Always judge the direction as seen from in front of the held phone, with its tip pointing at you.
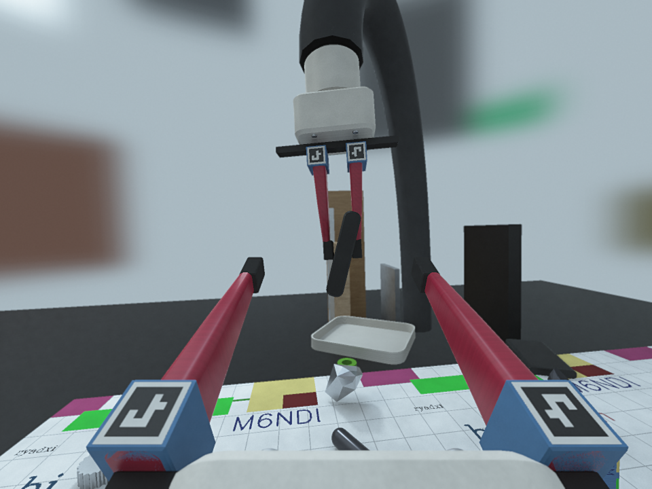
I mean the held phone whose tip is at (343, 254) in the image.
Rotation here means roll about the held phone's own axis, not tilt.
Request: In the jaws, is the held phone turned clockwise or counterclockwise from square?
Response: Clockwise
